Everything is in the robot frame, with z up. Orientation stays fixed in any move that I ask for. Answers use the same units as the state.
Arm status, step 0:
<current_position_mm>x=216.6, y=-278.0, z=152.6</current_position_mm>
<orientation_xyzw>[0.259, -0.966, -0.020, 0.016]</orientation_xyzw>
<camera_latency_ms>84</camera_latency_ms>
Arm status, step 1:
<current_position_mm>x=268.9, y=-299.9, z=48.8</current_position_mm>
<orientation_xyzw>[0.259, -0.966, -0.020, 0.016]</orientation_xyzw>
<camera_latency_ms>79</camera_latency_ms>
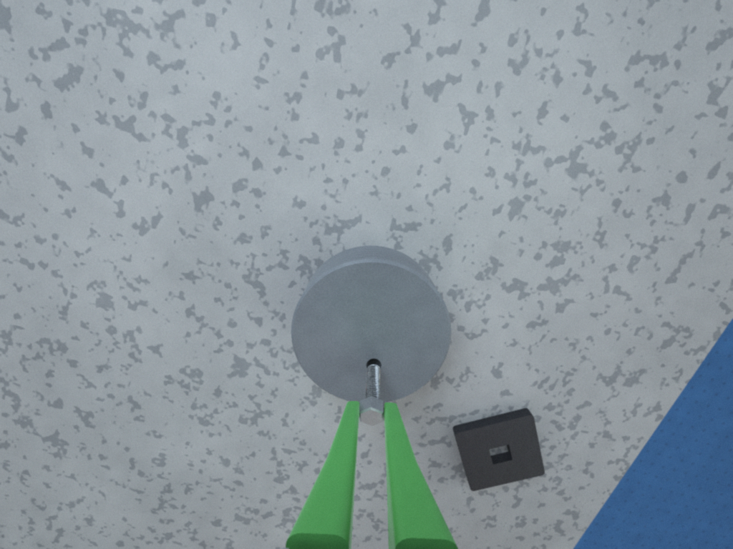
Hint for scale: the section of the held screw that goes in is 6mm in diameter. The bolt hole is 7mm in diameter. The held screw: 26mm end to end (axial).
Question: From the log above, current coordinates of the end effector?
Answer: x=268.9, y=-299.9, z=48.8
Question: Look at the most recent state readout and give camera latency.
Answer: 79 ms
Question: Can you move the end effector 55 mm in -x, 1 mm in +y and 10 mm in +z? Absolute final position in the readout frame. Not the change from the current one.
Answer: x=213.9, y=-298.9, z=58.8
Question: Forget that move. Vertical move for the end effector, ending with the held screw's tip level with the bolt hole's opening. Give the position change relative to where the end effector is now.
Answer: x=0.0, y=0.0, z=-2.9
